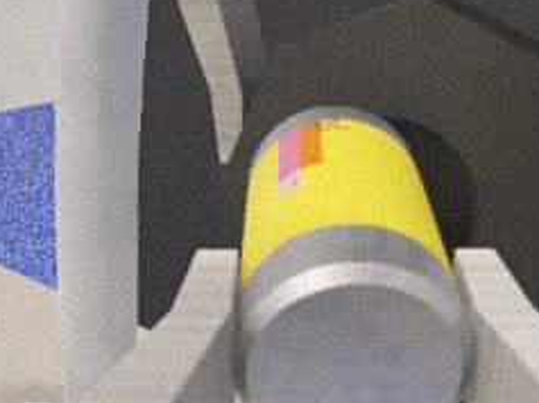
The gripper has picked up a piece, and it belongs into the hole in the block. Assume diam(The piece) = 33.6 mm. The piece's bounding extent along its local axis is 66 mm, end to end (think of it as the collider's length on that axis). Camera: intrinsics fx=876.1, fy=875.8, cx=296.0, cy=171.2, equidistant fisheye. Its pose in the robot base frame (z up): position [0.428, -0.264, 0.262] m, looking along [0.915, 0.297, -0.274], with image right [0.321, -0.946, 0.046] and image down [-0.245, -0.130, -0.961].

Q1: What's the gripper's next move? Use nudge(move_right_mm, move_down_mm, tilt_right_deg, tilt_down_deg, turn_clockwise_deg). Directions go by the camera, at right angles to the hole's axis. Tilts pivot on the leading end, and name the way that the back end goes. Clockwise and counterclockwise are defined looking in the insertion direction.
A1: nudge(8.8, 8.0, -22, -10, 0)

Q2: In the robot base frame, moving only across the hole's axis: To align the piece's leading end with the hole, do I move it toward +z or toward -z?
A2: -z

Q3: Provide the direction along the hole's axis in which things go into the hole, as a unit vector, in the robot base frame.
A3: [1.00, -0.06, -0.04]

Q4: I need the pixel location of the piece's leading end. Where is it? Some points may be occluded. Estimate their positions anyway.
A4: (332, 181)

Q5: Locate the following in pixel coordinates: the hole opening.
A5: (388, 210)

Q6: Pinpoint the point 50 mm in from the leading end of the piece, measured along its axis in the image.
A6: (347, 313)

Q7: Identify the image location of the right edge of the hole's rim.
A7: (472, 218)

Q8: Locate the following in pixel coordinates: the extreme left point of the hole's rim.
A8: (308, 202)

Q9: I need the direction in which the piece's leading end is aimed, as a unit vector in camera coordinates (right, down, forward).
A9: [-0.01, -0.39, 0.92]

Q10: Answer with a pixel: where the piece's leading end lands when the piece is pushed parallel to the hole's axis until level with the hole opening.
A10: (349, 170)
